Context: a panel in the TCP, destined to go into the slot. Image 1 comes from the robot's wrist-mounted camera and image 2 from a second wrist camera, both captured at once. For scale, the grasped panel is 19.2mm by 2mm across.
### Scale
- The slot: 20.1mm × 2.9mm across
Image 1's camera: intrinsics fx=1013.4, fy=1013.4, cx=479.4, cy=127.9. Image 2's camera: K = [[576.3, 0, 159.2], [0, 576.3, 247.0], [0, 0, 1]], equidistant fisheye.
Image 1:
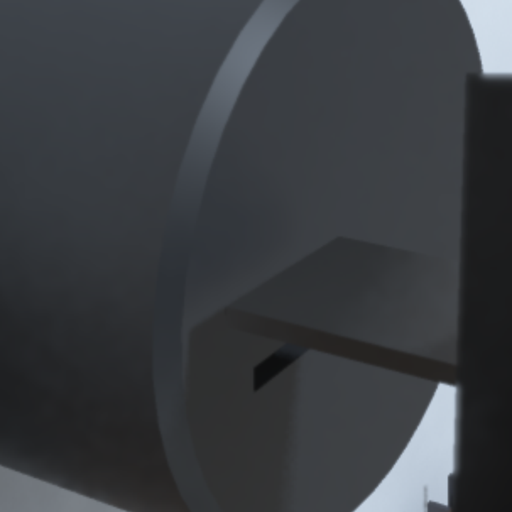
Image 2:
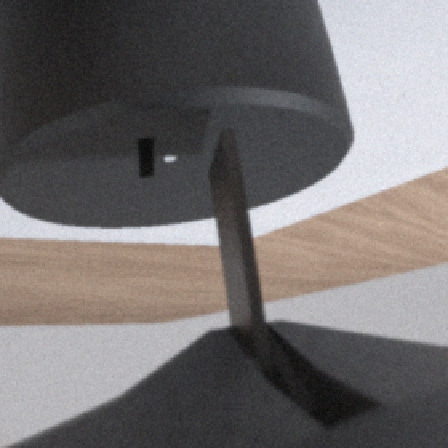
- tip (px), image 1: [285, 277]
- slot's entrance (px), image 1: [308, 338]
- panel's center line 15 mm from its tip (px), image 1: [421, 309]
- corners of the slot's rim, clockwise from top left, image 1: [253, 368], [354, 291], [354, 313], [254, 393]
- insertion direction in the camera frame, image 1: [-0.91, -0.14, 0.38]
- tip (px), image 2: [219, 151]
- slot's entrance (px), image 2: [146, 159]
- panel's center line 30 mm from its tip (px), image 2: [247, 334]
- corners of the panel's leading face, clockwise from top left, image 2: [221, 128], [234, 127], [218, 170], [207, 172]
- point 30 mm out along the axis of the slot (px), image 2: [167, 326]
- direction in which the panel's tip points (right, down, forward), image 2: [-0.12, -0.97, 0.21]
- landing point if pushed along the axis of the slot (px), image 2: [216, 132]
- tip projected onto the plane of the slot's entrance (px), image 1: [256, 270]
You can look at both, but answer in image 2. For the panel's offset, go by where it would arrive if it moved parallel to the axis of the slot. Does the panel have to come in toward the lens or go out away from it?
out
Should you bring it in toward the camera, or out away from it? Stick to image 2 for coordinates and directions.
Out away from it
